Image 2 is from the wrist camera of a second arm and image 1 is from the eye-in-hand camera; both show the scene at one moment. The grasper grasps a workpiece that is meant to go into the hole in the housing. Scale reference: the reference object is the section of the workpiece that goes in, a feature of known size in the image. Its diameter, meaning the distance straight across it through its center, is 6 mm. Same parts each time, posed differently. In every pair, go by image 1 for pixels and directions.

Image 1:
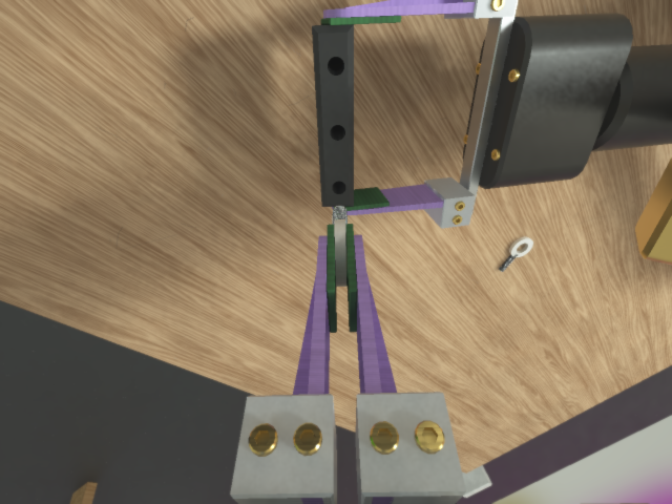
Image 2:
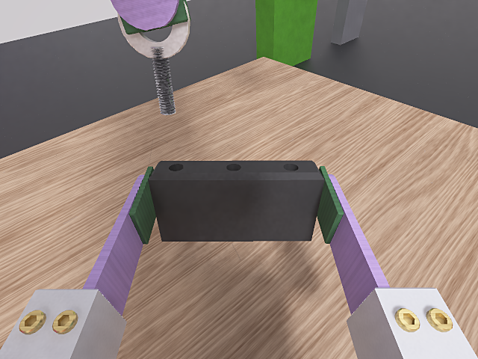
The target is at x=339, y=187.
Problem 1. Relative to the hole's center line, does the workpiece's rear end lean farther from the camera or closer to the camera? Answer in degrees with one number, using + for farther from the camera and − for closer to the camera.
0

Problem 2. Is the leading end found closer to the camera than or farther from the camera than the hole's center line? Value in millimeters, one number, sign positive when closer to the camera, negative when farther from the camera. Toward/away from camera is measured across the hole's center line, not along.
0

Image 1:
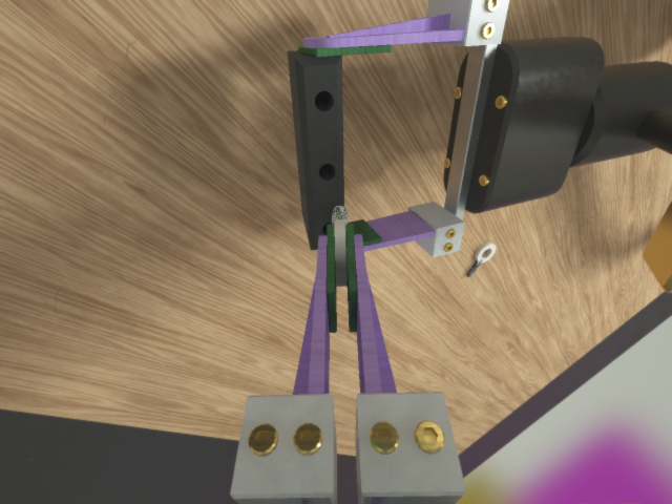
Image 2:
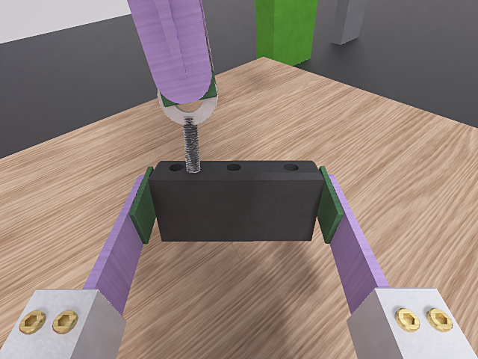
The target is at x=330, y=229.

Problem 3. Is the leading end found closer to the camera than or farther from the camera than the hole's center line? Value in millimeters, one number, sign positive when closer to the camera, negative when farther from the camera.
7

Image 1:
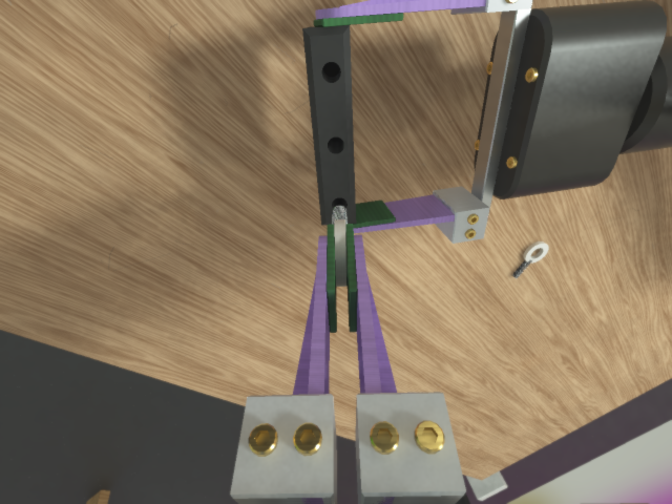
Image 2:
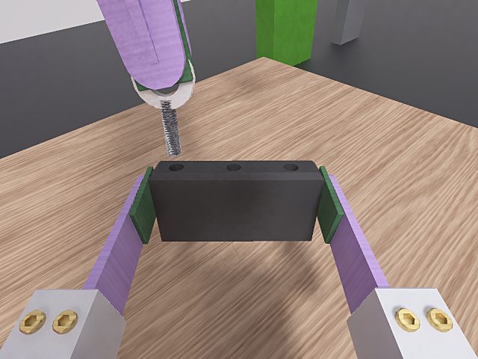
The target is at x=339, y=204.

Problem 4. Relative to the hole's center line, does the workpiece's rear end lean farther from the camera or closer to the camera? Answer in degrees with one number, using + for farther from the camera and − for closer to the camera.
0

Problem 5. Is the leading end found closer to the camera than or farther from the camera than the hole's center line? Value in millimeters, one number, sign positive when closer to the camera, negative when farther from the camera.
0
